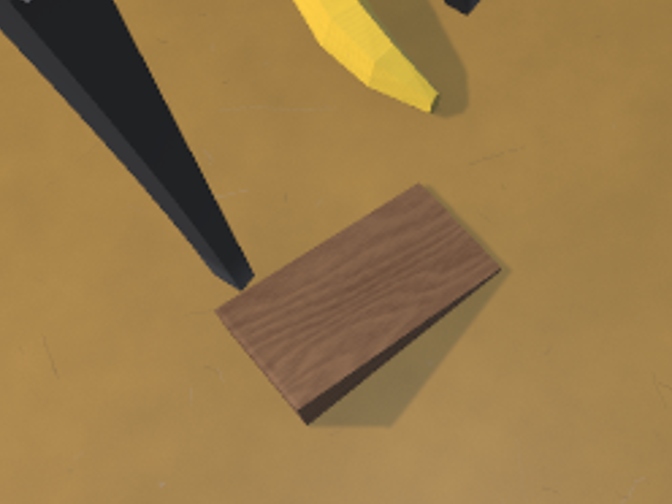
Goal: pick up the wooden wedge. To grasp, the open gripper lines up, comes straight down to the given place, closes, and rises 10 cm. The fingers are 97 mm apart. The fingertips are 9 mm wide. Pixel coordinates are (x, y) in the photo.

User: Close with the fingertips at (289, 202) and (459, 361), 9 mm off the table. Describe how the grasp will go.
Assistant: It's held firmly, and lifts cleanly.
